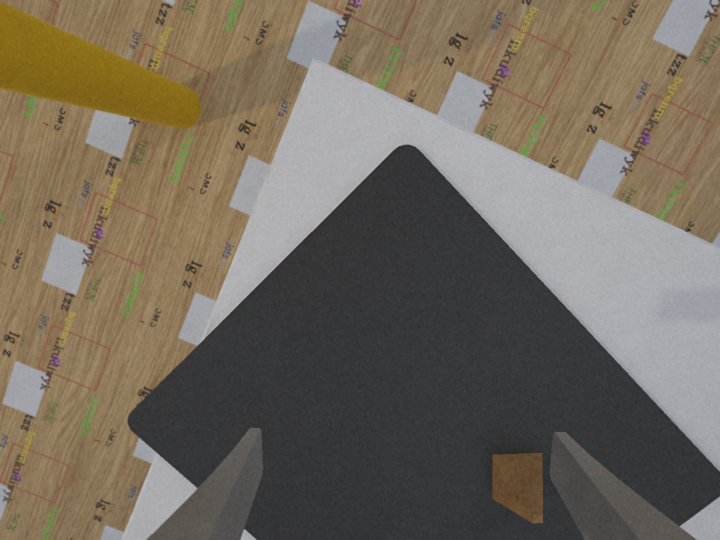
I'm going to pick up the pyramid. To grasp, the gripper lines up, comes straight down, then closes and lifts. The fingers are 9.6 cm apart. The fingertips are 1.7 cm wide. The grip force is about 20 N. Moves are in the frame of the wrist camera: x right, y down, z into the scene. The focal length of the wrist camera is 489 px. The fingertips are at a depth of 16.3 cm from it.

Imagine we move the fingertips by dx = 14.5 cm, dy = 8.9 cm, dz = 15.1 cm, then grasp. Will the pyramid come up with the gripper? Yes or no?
No

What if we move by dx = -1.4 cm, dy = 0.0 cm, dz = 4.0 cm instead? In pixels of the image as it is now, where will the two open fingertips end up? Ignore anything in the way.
(248, 414) and (480, 417)

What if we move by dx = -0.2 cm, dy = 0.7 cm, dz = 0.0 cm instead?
(255, 470) and (544, 474)
